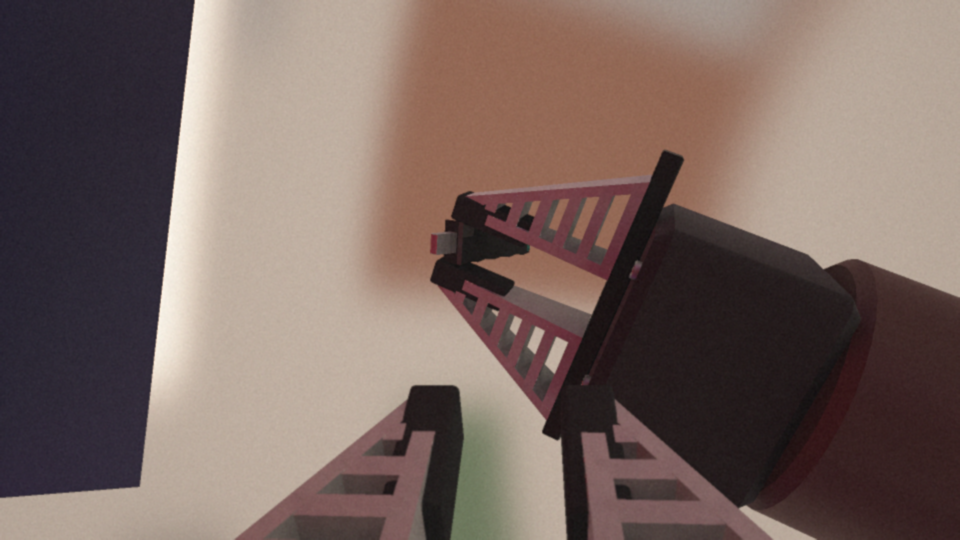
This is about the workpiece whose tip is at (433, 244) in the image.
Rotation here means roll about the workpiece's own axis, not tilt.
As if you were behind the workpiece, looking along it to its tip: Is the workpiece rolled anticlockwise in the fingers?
No
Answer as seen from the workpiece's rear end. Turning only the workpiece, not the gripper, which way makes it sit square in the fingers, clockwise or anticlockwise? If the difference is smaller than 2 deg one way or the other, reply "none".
Anticlockwise
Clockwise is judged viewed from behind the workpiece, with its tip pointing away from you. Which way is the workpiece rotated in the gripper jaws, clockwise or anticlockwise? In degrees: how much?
17 deg clockwise
